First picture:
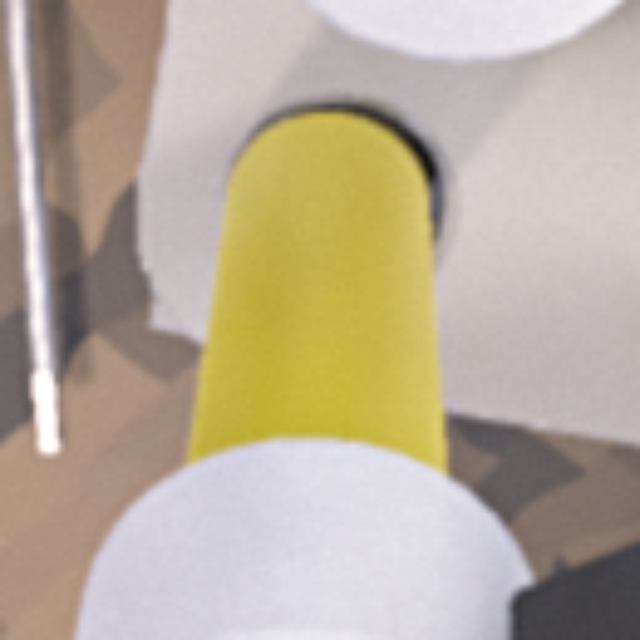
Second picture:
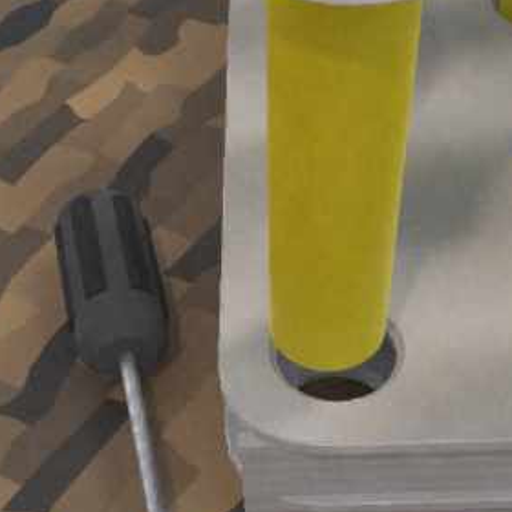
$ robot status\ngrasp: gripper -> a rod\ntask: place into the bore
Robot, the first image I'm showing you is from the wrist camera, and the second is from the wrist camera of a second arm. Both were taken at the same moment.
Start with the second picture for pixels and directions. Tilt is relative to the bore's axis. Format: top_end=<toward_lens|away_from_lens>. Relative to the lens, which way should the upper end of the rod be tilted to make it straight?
top_end=away_from_lens

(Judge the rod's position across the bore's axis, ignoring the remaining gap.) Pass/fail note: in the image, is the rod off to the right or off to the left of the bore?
Off to the left

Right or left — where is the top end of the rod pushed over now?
It is pushed over to the right.

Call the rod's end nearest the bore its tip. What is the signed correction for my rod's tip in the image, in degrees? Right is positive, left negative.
2°

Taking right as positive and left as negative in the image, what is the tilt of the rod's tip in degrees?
-2°

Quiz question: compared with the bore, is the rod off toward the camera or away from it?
Away from it

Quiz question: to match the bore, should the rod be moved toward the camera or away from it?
Toward it

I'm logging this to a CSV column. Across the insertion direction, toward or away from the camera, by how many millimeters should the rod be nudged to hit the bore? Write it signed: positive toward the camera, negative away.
1.3
